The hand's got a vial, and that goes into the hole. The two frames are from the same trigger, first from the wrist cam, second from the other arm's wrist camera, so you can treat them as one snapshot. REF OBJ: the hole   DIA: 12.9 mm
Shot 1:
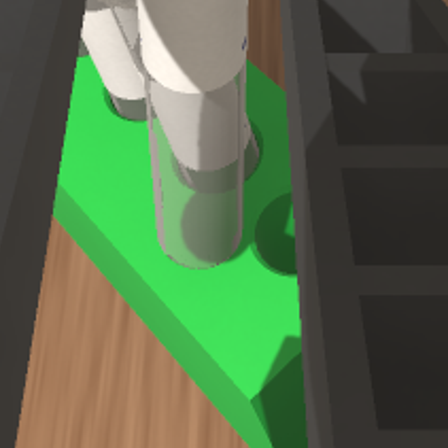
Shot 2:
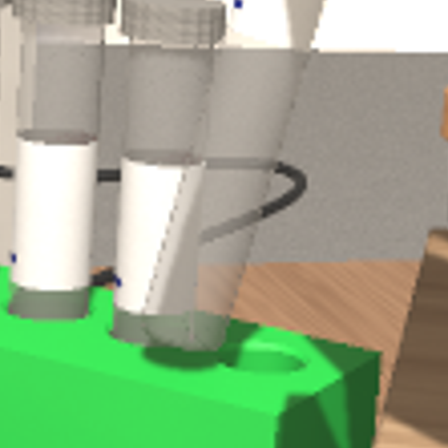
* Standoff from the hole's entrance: 4.1 mm
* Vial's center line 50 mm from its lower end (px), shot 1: (193,19)
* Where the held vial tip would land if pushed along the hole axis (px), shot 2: (177,364)
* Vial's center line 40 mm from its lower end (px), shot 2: (259,68)
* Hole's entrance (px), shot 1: (297,228)

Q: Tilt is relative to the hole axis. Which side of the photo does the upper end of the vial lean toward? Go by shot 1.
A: The right.

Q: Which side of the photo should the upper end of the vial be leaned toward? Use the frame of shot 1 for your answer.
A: The left.

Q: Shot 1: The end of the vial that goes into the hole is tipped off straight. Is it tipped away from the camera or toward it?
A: away

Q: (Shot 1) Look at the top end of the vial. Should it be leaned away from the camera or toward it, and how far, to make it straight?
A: Away from the camera, 6 degrees
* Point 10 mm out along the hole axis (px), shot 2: (266,291)
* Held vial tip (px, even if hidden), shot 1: (199,231)
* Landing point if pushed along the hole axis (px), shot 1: (206,245)
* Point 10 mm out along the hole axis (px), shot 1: (285,192)
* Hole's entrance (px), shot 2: (261,357)
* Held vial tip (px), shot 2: (179,337)

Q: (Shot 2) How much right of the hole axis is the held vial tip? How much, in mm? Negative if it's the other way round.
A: -11.9
